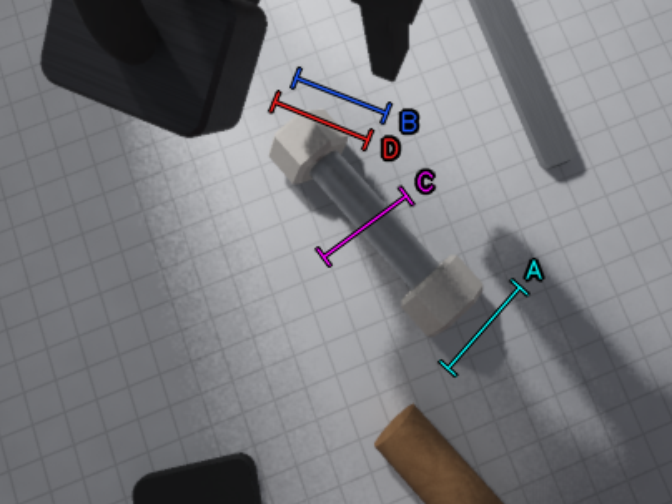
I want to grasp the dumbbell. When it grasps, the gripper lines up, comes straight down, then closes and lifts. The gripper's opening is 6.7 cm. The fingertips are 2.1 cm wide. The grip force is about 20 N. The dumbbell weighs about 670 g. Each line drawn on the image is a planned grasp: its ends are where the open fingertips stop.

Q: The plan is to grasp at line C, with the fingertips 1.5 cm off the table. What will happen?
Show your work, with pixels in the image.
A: Open fingertips: [323, 257] and [406, 196]
Way in: clear.
The fingers overlap it by 1.8 cm from their tips.
Width at the pads: 2.4 cm
Once gripped, the pads press on it head-on.
Weight: about 670 g
Center of mass: [374, 219], 0.0 cm horizontally from the middle of where it's gripped
The pads can hold that.
Answer: It's held firmly, and lifts cleanly.
